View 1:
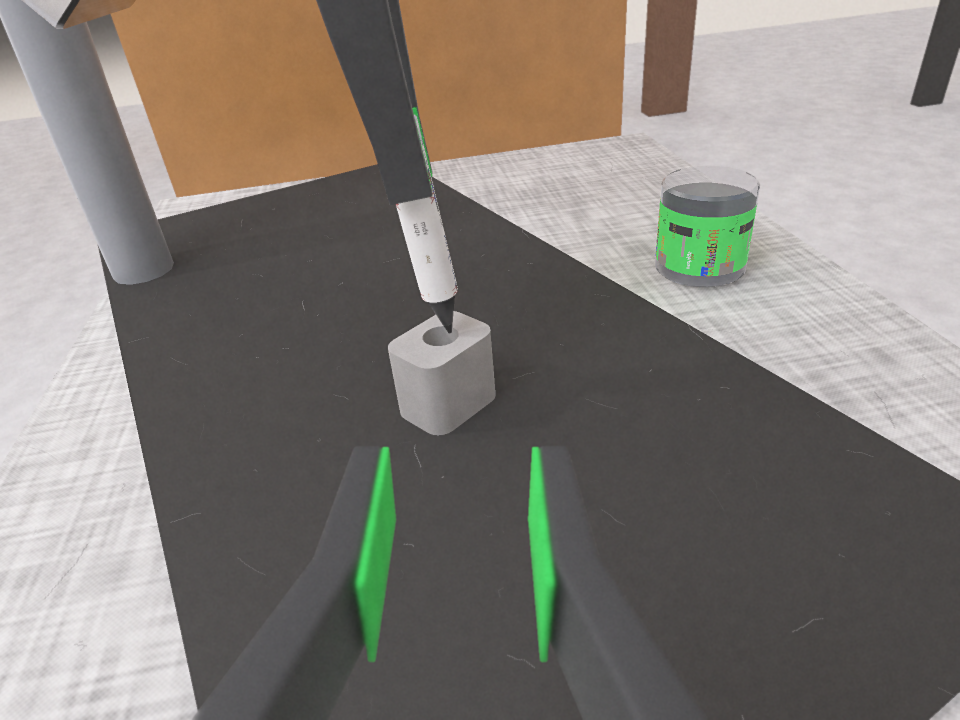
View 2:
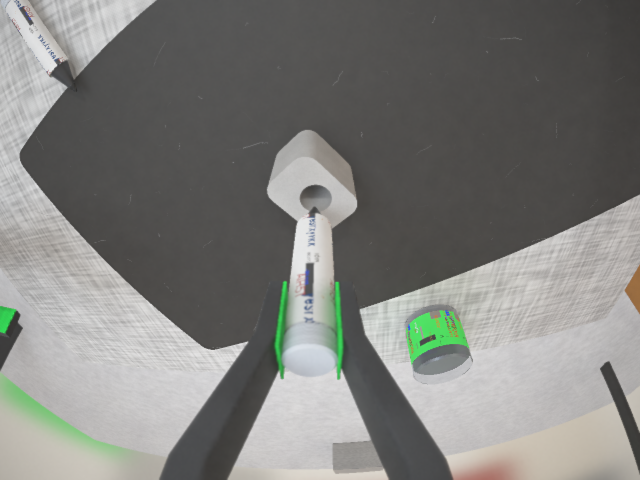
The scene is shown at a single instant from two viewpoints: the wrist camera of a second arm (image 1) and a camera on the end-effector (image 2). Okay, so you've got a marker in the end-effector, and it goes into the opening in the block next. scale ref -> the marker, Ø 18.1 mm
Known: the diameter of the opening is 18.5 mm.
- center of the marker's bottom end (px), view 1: (450, 332)
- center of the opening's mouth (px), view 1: (440, 335)
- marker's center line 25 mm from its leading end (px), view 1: (438, 289)
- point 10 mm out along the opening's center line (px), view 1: (438, 319)
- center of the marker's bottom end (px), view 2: (314, 207)
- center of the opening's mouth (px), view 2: (315, 198)
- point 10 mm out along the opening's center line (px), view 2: (315, 208)
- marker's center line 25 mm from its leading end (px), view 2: (313, 230)
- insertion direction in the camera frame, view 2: [0.00, -0.63, 0.78]
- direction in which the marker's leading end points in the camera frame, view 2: [0.00, -0.54, 0.84]
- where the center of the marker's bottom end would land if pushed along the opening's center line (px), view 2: (314, 206)
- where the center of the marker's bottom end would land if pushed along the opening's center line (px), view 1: (450, 335)
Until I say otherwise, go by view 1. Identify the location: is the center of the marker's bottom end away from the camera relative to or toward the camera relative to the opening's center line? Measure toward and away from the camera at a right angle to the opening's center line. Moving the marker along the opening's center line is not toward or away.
toward
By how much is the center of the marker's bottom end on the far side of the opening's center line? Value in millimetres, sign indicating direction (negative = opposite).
-0.9
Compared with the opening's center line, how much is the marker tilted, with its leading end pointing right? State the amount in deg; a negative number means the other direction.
6
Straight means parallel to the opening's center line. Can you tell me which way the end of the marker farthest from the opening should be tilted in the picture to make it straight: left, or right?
Right
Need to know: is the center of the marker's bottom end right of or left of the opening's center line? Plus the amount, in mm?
5.0 mm right
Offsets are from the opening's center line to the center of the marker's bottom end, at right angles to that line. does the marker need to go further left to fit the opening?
yes
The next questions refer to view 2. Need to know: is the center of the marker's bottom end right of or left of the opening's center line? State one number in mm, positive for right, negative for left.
-0.5
